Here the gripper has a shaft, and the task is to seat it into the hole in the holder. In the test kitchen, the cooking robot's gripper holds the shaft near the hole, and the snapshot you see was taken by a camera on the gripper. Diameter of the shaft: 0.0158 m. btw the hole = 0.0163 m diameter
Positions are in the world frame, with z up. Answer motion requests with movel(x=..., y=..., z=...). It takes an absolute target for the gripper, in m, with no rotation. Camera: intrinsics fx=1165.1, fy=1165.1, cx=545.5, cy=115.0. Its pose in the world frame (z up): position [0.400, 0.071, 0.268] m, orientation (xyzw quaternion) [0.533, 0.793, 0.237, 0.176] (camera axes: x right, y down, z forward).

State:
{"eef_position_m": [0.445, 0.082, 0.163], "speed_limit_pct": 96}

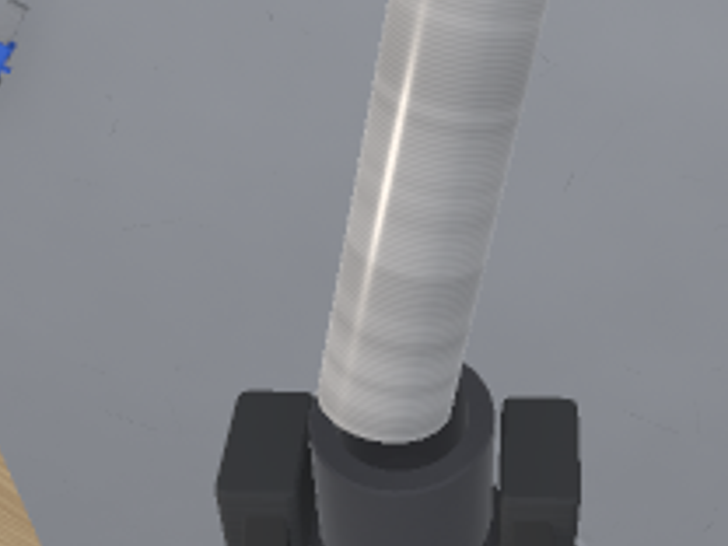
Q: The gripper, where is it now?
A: [0.445, 0.082, 0.163]
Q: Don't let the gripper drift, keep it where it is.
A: movel(x=0.445, y=0.082, z=0.163)
